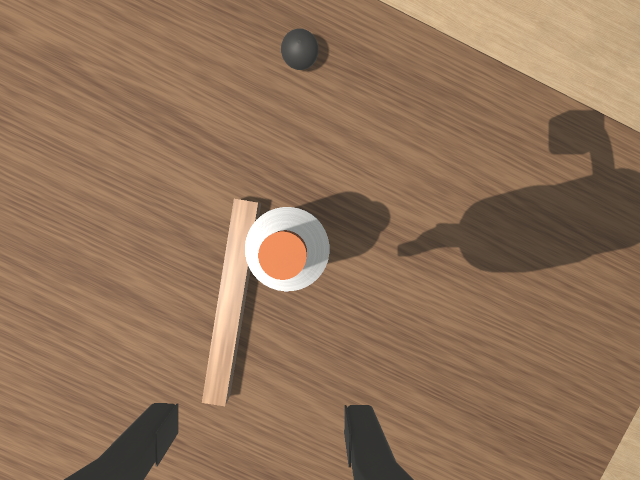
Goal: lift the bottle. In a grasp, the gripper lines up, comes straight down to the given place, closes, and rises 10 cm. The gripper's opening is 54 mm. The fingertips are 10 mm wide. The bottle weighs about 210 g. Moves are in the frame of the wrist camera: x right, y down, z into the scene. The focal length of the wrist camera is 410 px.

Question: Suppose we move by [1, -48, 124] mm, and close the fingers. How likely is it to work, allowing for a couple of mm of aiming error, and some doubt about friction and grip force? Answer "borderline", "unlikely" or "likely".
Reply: likely

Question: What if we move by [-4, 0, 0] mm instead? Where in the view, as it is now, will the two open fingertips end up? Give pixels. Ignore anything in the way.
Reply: [164, 418] and [330, 419]

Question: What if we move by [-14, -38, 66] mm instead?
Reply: [197, 281] and [308, 282]

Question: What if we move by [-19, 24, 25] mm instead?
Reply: [150, 452] and [290, 452]

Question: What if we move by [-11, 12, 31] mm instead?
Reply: [177, 415] and [312, 416]

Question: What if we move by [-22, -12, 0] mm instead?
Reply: [110, 381] and [276, 382]

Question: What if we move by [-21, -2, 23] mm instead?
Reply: [143, 385] and [285, 386]

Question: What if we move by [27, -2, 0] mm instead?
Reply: [261, 413] and [426, 414]
